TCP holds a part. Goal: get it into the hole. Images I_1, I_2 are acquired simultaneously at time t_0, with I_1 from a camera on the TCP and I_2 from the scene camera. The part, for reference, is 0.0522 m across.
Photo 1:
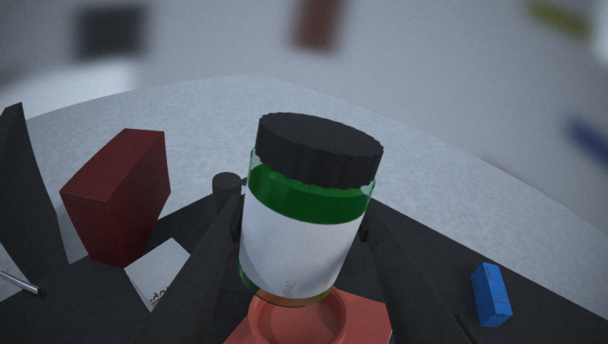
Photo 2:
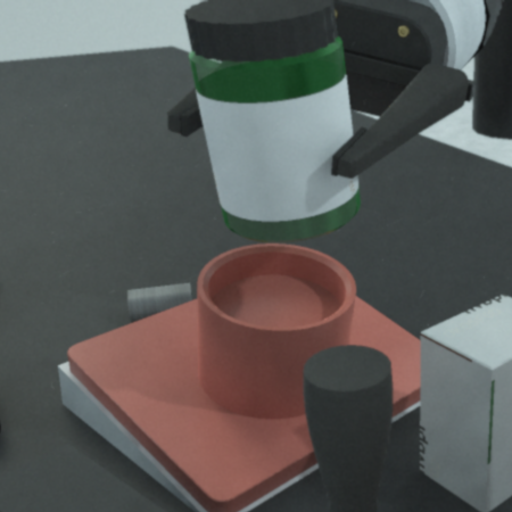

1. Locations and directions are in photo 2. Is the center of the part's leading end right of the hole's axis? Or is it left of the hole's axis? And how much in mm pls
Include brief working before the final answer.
Leading end at [293, 213], hole at [278, 283]
Gap along the axis ≈ 37.5 mm
Pushed straight in, it lands at [288, 292]
Its miss has a component of 10.5 px right
Scale that way ≈ 2.47 px/mm
Offset = 10.5 / 2.47 = 4.3 mm
=> 4.3 mm right

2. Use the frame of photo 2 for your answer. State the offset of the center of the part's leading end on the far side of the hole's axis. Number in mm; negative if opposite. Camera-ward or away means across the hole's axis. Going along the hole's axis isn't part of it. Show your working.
Photo 2: leading end at [293, 213], hole at [278, 283]
Photo 1: leading end at [286, 270], hole at [298, 311]
Let g be the gap along the axis, d the offset away from photo 2's camera, and s the offset to the right in photo 2
s ≈ 4.2 mm
In photo 2 it looks 27.6 mm out along the axis: 0.83 g + 0.56 d = 27.6
In photo 1 it looks 23.1 mm out along the axis: 0.52 g - 0.8 d - 0.31 s = 23.1
Solving: g = 37.4 mm, d = -6.2 mm
=> -6.2

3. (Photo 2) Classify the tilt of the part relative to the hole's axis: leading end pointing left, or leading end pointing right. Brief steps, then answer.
Leading end at [293, 213]
50 mm back along its center line: [273, 87]
If it were straight, that would be at [301, 90]
The difference has a component of 28.8 px left
At about 2.89 px/mm, that's 28.8 / 2.89 = 10.0 mm
Its tail end leans asin(10.0 / 50) = 12° that way, so its leading end points right
=> Right

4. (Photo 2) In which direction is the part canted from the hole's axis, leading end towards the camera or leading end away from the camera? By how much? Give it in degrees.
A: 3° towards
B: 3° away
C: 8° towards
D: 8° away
A
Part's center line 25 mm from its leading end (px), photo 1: [295, 236]
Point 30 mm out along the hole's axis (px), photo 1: [298, 284]
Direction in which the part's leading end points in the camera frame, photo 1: [-0.22, 0.90, 0.38]
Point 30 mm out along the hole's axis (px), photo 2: [282, 221]
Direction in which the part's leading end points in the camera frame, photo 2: [0.03, 0.86, 0.51]
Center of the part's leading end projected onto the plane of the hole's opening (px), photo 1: [289, 306]
